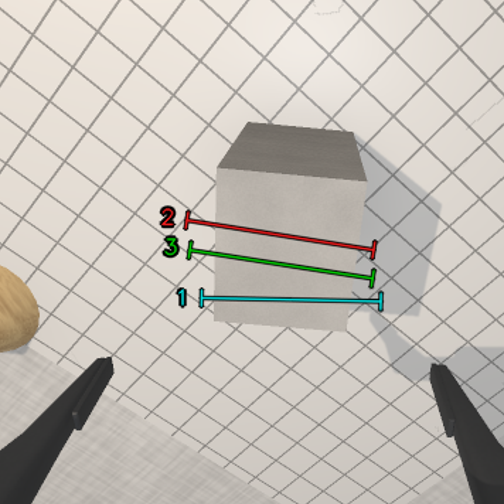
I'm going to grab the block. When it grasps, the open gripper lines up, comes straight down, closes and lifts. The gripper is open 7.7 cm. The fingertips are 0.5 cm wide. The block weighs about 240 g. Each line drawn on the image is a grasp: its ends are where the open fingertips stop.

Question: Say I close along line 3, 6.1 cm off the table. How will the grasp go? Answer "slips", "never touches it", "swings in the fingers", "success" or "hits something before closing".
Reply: success
